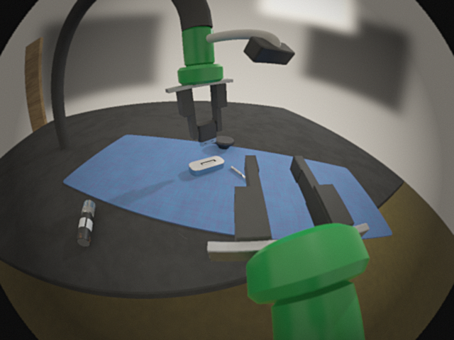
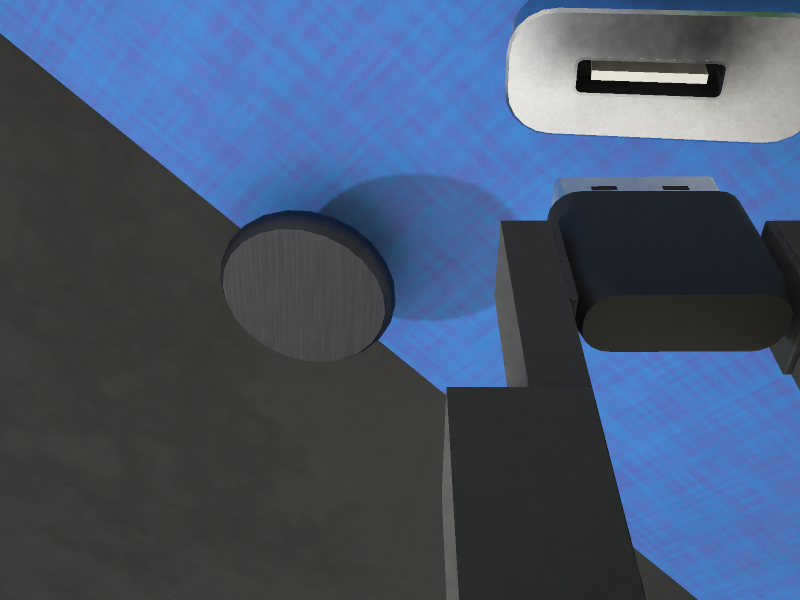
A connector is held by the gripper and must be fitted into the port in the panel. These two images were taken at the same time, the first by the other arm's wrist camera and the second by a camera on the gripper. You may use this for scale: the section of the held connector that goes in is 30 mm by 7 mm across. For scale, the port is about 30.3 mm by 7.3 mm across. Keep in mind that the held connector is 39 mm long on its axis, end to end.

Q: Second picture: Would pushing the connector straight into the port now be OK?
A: Not yet. Tilt the connector's back end 9° left and 3° closer to the camera, pivoting on its leading end. Shift the connector 5.8 mm right and 8.5 mm closer to the camera. Then push it straight in.

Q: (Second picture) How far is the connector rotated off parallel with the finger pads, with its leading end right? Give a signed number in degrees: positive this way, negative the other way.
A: 0

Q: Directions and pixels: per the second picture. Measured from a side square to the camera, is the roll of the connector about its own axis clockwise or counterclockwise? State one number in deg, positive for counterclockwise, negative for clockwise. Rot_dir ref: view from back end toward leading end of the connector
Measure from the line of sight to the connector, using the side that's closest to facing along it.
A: -28
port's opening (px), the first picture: (208, 162)
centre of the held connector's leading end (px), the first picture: (208, 143)
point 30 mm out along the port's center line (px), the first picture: (209, 146)
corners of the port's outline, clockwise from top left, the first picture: (200, 163), (214, 159), (216, 161), (202, 165)
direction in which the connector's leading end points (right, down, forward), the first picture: [0.04, 0.78, 0.62]
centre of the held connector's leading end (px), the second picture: (631, 192)
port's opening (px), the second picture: (649, 78)
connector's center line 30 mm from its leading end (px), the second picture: (671, 287)
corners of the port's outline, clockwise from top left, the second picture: (578, 59), (727, 64), (720, 97), (575, 92)
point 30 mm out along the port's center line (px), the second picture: (658, 143)
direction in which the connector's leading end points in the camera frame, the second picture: [0.00, -0.62, 0.78]
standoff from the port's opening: 31.5 mm
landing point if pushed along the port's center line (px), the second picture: (625, 119)
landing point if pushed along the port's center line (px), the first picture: (207, 159)

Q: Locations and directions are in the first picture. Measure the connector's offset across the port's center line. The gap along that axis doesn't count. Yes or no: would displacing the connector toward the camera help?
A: Yes
